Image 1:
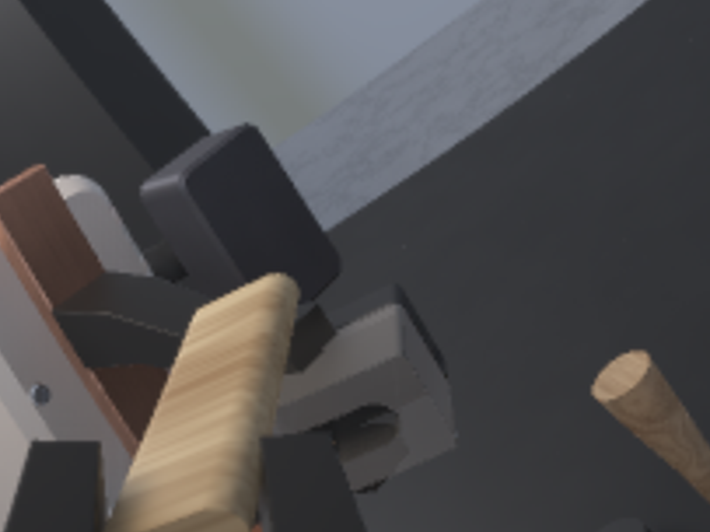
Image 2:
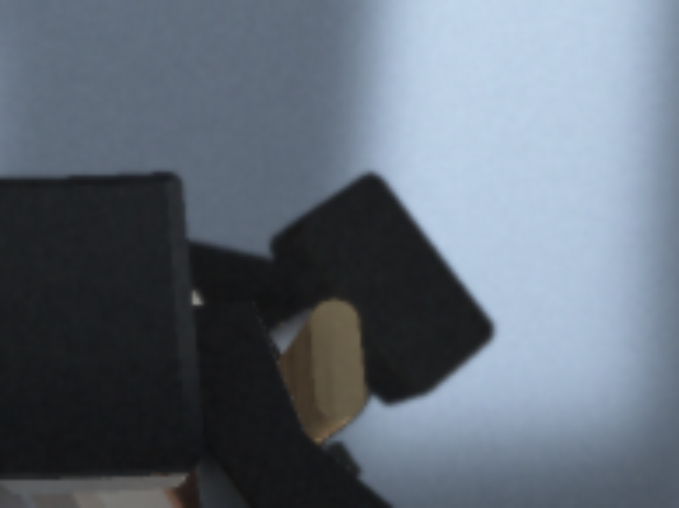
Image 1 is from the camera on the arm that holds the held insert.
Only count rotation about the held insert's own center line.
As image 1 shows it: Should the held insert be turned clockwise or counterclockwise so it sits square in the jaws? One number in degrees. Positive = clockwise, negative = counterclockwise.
+30
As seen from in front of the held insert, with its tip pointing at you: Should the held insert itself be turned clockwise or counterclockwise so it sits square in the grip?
Counterclockwise
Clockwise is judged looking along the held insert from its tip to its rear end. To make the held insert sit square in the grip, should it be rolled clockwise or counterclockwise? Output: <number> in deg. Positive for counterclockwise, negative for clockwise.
+30
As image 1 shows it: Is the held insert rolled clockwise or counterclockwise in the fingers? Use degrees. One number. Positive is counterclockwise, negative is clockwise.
+30
